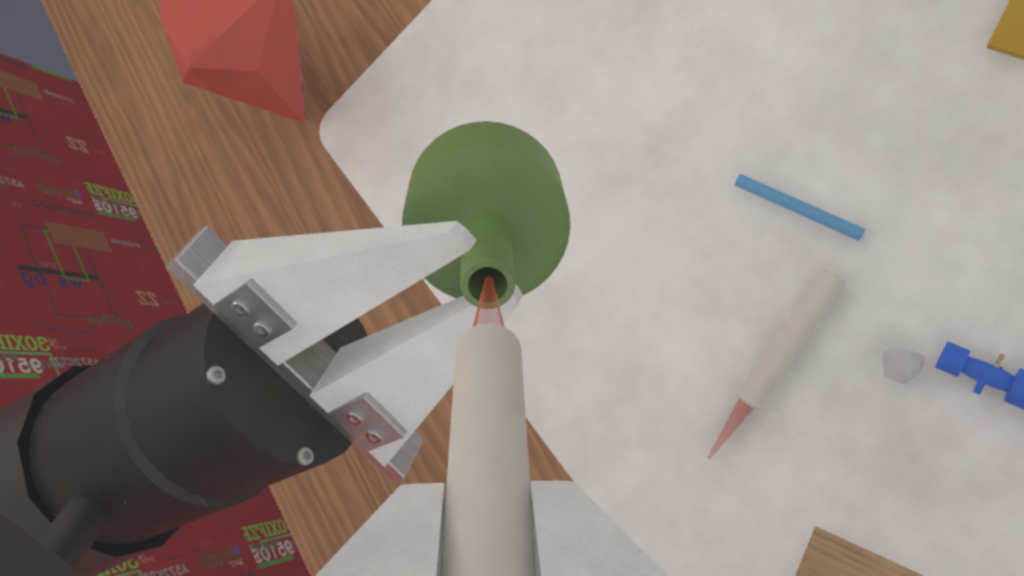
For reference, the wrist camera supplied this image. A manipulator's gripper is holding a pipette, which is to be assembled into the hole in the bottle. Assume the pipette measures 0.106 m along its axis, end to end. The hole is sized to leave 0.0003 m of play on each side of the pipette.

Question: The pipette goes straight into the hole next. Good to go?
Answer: No. Move the pipette 2.6 mm to the far side. Then slide it straight in.
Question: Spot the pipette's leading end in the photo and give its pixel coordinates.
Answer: [488, 279]
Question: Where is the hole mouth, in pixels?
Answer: [487, 285]
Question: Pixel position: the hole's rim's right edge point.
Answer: [507, 284]
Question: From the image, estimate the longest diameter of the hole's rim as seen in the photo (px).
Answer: 40 px
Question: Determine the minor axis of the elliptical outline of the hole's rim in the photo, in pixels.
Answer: 36 px
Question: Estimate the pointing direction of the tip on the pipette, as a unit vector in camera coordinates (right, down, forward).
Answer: [-0.02, -0.43, 0.90]
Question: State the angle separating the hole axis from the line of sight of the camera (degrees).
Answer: 24°
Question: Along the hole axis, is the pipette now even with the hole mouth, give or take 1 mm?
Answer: No
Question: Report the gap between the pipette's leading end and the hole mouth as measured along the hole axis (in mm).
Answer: 2.8 mm
